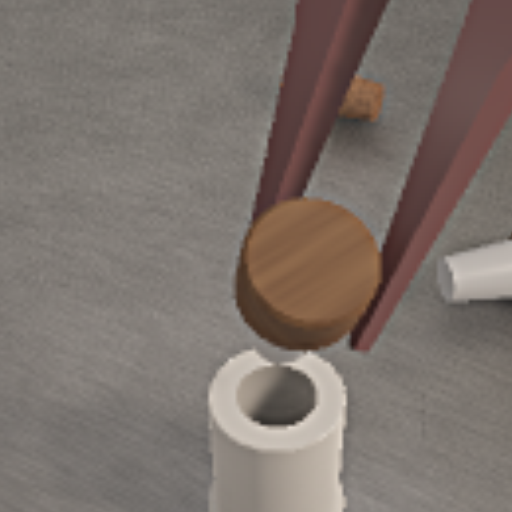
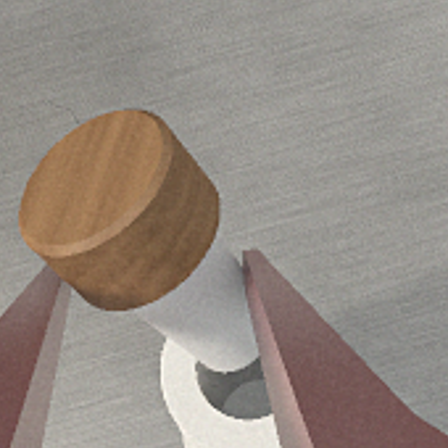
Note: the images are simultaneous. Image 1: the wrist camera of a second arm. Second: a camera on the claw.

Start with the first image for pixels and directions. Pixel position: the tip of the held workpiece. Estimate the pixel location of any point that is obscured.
(281, 334)
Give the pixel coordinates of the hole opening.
(276, 395)
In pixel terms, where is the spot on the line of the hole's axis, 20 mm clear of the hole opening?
(277, 336)
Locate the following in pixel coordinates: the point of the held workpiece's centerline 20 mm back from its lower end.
(294, 302)
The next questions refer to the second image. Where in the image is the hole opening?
(247, 366)
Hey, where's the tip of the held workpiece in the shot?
(233, 333)
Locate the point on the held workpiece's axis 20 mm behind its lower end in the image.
(172, 266)
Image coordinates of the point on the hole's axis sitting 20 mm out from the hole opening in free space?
(236, 330)
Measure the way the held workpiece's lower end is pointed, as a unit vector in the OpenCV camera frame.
[0.51, 0.65, 0.57]
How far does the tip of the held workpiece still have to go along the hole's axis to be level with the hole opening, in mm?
20.5 mm
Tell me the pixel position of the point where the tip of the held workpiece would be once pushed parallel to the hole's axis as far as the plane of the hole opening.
(244, 370)
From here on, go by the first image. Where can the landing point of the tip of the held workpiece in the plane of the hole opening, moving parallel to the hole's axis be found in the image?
(280, 394)
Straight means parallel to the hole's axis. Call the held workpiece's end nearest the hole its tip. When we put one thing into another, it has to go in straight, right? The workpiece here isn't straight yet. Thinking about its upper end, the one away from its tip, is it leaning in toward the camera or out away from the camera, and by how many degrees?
In toward the camera, 25 degrees.
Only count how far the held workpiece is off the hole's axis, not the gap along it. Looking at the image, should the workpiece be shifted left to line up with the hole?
Yes
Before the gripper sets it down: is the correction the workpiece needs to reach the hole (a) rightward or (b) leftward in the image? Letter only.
b
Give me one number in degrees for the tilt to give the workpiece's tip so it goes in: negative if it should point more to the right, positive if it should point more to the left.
-7°
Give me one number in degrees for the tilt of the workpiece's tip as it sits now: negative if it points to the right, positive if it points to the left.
+7°
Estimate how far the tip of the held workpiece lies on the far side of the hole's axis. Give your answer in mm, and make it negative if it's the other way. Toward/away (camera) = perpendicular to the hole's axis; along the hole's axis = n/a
0.2
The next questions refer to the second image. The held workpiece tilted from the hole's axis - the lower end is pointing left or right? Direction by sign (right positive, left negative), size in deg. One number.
18
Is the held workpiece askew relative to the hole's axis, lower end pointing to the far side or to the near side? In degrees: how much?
near side, 20 degrees
